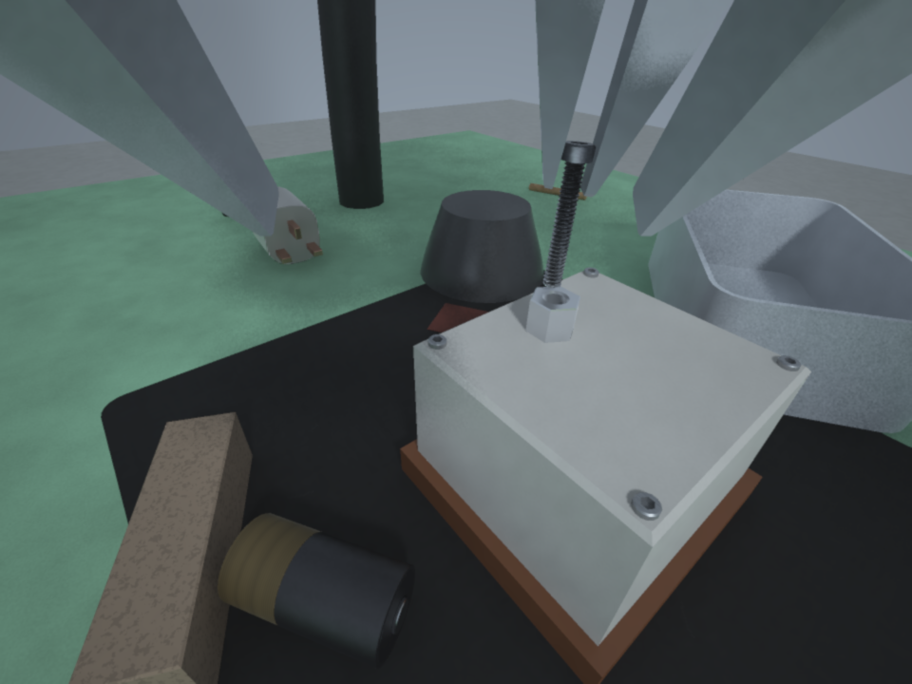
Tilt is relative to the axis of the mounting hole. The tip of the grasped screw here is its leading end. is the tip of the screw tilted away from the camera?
no

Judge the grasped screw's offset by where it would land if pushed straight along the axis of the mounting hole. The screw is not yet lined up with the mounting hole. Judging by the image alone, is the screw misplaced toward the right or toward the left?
Toward the left

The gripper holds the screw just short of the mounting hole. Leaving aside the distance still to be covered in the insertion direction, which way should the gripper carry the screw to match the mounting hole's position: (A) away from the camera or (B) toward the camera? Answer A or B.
B
